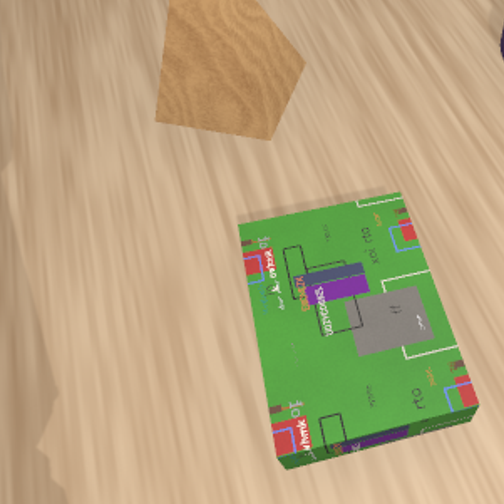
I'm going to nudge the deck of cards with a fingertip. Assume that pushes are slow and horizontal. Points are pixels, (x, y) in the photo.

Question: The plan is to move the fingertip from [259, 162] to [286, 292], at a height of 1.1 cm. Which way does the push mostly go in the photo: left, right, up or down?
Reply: down

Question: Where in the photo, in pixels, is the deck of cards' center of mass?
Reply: [348, 318]

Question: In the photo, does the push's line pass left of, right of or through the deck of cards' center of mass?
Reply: Left of it

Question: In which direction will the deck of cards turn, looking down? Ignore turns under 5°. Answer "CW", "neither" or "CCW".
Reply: CCW
